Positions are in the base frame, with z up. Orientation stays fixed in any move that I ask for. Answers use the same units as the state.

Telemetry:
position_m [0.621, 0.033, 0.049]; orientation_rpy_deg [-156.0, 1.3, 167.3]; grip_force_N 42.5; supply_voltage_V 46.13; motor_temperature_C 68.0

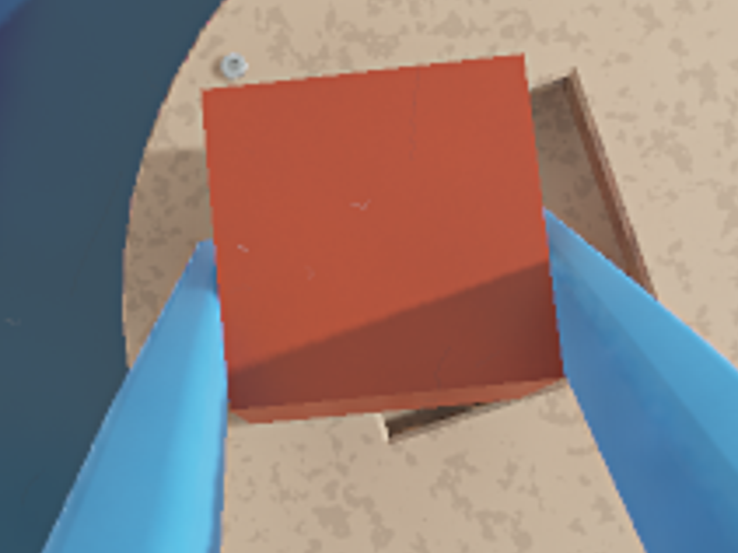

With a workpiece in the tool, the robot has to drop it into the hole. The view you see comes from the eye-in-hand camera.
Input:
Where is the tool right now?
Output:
[0.621, 0.033, 0.049]
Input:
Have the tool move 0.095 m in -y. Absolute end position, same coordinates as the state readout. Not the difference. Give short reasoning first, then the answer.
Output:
Now at [0.621, 0.033, 0.049]
Move by [0.000, -0.095, 0.000]
x: 0.621 + 0.000 = 0.621
y: 0.033 - 0.095 = -0.062
z: 0.049 + 0.000 = 0.049
Answer: [0.621, -0.062, 0.049]
